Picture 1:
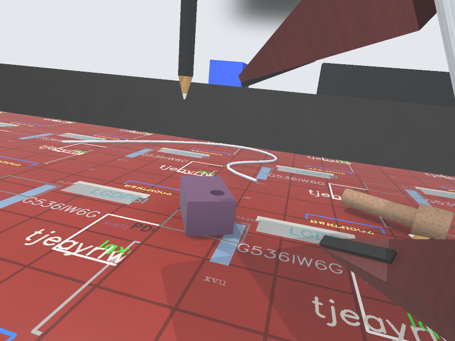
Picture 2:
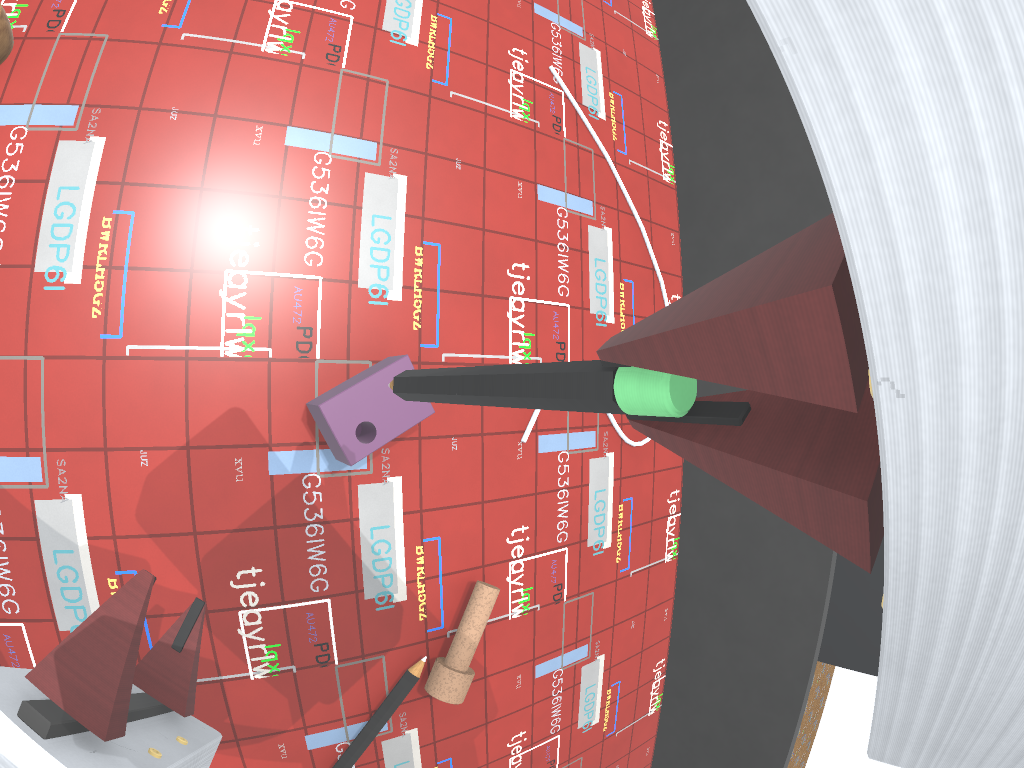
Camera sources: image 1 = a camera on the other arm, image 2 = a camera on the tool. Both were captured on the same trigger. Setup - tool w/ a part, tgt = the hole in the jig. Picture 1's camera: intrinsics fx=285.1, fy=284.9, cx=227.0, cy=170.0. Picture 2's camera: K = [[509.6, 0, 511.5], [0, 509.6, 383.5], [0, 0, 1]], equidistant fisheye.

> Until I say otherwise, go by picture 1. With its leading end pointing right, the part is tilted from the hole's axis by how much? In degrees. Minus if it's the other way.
0
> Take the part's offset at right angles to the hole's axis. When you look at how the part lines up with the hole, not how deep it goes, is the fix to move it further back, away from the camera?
Yes
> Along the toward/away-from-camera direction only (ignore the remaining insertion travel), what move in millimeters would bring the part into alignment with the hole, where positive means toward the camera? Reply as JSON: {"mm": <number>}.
{"mm": -7}
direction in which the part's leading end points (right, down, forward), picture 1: [-0.09, 0.95, 0.29]
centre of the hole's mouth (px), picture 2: [366, 432]
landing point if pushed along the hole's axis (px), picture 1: [179, 193]
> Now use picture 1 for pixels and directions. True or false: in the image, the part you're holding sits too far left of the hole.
True
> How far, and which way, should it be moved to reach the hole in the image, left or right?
28 mm right
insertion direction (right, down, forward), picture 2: [-0.59, 0.00, 0.80]
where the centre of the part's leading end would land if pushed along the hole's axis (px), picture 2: [337, 384]
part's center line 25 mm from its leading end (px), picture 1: [186, 59]
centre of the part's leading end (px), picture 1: [184, 99]
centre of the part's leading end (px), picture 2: [389, 385]
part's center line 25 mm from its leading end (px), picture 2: [417, 385]
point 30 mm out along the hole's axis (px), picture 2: [388, 437]
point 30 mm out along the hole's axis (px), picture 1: [220, 155]
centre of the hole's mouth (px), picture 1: [217, 192]
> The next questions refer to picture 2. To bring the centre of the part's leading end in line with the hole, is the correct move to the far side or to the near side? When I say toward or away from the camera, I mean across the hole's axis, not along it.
far side
